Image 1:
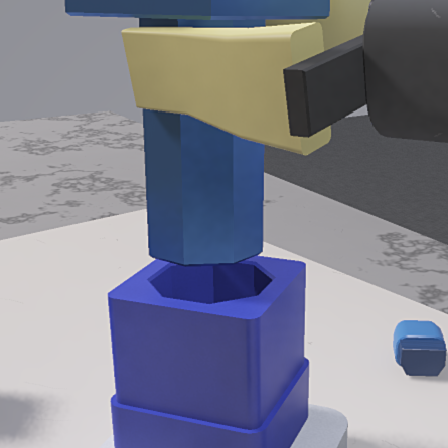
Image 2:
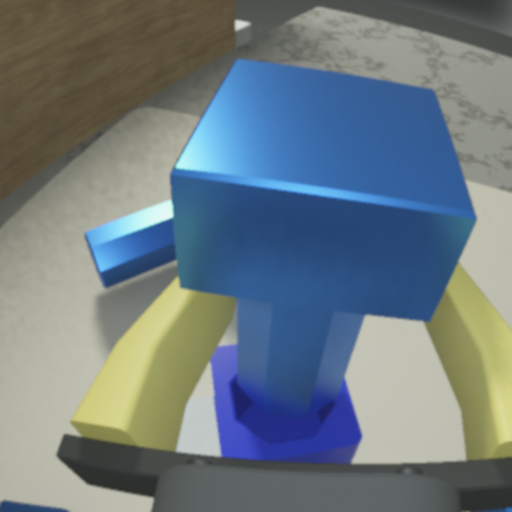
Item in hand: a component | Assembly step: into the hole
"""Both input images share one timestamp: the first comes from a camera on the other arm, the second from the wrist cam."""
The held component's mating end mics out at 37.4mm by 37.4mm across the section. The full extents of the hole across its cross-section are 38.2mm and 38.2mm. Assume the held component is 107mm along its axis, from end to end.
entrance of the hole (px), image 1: (211, 278)
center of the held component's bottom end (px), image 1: (204, 250)
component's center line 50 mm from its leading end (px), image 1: (202, 98)
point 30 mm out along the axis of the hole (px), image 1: (208, 192)
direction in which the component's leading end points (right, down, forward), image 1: [-0.01, 0.94, 0.34]
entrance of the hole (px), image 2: (282, 394)
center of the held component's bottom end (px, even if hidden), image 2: (289, 374)
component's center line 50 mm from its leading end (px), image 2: (303, 287)
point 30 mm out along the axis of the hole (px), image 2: (284, 353)
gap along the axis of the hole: 8.7 mm
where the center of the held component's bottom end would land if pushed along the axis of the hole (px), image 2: (288, 385)
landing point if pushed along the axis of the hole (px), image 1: (205, 273)

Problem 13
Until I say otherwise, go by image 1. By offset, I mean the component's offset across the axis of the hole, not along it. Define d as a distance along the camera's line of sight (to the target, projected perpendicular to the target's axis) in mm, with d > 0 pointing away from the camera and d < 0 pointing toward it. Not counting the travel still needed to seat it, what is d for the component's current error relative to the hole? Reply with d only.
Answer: 4.4

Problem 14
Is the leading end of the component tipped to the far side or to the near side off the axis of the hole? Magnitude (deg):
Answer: near side, 3°

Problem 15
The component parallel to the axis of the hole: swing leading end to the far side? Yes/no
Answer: yes

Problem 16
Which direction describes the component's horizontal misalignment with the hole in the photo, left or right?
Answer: Left

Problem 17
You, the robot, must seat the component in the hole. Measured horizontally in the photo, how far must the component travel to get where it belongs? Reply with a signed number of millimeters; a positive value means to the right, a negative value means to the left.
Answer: +1.9 mm

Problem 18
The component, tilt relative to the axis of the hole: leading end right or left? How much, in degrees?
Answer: left, 1°

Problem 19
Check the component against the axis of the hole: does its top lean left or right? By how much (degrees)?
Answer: right, 1°

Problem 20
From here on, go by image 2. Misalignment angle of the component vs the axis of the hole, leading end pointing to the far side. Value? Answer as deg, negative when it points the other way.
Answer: -1

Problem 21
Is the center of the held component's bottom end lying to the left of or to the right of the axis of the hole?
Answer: right

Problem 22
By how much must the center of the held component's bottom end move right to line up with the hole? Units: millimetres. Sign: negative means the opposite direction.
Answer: -2.2
